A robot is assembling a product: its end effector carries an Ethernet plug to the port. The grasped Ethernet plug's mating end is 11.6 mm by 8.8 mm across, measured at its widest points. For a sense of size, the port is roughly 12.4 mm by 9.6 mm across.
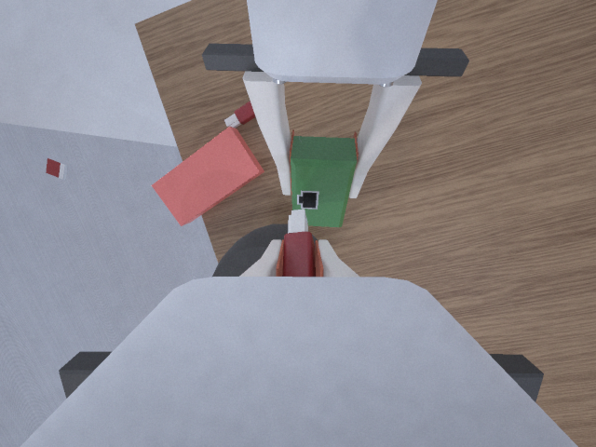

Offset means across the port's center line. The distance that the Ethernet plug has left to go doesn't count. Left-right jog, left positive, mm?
-4 mm

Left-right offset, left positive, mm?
4 mm

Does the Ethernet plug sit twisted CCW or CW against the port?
It sits twisted 10° CCW.

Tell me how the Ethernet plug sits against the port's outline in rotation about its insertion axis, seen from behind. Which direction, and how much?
Counterclockwise, 10 degrees

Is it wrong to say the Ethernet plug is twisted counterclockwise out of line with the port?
No

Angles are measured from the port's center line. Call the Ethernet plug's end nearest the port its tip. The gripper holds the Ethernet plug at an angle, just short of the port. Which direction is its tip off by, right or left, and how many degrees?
Left, 4 degrees
